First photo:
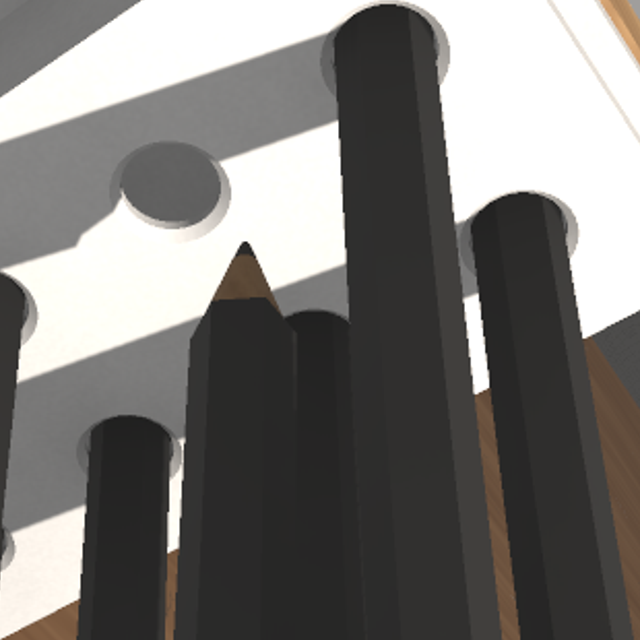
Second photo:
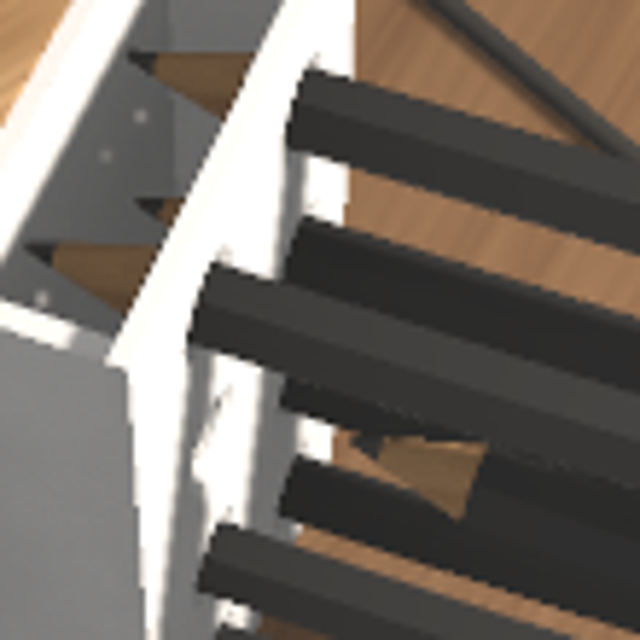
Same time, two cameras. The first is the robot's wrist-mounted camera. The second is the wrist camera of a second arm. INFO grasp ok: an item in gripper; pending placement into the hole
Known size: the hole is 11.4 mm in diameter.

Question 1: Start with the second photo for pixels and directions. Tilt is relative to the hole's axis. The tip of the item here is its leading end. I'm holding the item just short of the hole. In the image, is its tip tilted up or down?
Up
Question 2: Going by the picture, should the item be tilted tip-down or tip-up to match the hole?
tip-down
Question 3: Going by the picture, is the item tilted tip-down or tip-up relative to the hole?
tip-up
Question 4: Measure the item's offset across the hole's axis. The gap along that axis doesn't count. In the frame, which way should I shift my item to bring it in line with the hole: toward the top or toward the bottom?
bottom
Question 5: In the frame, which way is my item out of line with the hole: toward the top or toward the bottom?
top
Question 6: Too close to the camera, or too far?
Too close.
